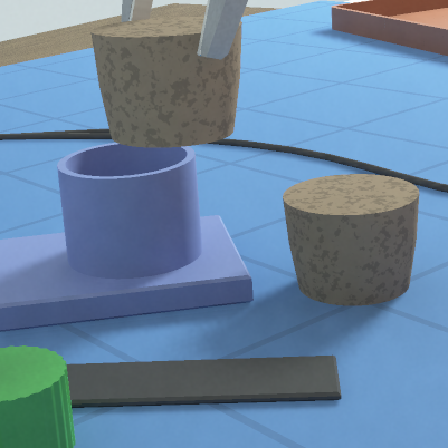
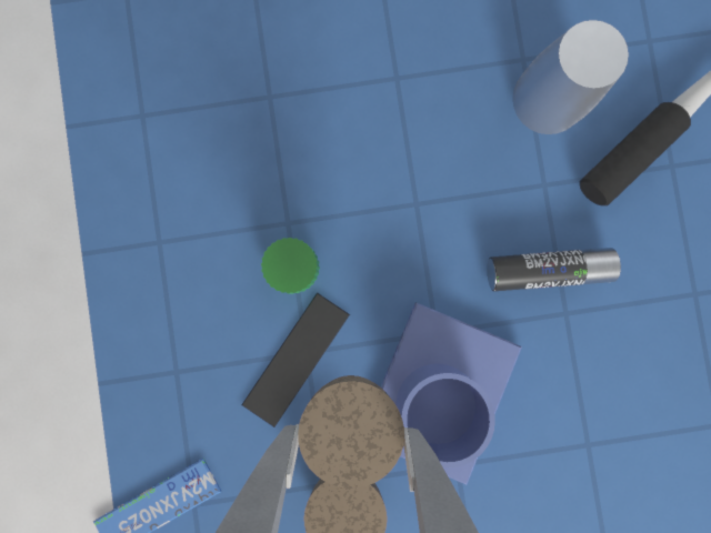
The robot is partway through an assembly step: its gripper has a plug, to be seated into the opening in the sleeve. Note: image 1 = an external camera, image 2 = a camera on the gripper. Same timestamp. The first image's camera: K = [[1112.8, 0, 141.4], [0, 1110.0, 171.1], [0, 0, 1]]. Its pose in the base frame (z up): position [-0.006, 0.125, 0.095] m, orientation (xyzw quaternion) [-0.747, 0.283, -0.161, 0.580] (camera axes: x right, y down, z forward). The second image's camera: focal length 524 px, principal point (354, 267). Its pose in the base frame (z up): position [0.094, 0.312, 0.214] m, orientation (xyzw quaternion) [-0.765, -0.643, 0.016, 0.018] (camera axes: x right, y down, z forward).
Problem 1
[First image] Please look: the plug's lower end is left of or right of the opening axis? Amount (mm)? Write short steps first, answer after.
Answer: Leading end at (172, 133), opening at (126, 158)
Gap along the axis ≈ 13.7 mm
Pushed straight in, it lands at (177, 195)
Its miss has a component of 47.9 px right
Scale that way ≈ 4.39 px/mm
Offset = 47.9 / 4.39 = 10.9 mm
Answer: right, 10.9 mm

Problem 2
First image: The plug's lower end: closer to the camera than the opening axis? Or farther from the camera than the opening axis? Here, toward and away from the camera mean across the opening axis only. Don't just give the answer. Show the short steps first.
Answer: The first image: leading end at (172, 133), opening at (126, 158)
The second image: leading end at (350, 413), opening at (448, 420)
Let g be the gap along the axis, d the offset away from the first image's camera, and s the offset to the right in the first image
s ≈ 10.9 mm
In the first image it looks 4.3 mm out along the axis: 0.96 g + 0.26 d - 0.01 s = 4.3
In the second image it looks -19.9 mm out along the axis: 0.29 g + 0.85 d + 0.44 s = -19.9
Solving: g = 13.7 mm, d = -33.7 mm
Answer: closer
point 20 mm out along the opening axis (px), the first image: (118, 77)
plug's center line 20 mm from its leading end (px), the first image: (167, 38)
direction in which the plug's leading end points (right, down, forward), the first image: [0.06, 0.97, 0.25]
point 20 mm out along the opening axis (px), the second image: (459, 435)
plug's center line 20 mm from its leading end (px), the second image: (351, 432)
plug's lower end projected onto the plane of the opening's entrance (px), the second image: (351, 405)

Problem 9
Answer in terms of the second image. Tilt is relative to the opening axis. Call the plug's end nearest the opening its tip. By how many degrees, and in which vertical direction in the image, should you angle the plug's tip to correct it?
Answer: 2° down

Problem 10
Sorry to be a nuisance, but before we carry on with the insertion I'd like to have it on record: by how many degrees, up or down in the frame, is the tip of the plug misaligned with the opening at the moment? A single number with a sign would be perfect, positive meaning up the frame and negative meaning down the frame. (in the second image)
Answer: +2°

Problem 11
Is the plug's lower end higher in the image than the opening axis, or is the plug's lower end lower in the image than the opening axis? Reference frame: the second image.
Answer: higher

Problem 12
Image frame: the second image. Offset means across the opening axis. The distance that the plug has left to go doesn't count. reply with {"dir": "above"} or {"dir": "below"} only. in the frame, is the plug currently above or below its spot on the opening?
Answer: {"dir": "above"}
